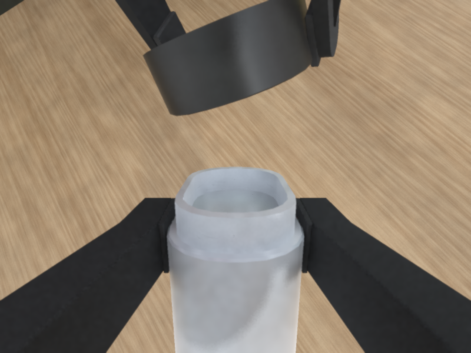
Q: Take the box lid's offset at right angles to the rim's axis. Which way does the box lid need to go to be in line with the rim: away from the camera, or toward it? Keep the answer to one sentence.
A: It needs to go toward the camera.
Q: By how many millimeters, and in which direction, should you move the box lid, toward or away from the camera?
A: 3 mm toward the camera
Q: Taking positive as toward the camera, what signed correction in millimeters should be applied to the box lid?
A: +3 mm
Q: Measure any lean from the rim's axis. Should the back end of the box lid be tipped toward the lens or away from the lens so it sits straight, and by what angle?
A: Away from the lens, 12°
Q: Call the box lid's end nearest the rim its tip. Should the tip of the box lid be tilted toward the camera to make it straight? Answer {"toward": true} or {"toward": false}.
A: {"toward": true}
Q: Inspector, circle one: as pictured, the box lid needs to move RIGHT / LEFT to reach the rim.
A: Left
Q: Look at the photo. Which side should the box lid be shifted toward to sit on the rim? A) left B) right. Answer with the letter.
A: A
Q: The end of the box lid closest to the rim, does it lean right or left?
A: It leans right.
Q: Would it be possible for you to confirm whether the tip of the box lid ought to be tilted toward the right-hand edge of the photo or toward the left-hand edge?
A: It ought to be tilted toward the left-hand edge.
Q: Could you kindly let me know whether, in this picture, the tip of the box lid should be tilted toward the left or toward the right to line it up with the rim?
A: The tip should be tilted toward the left.
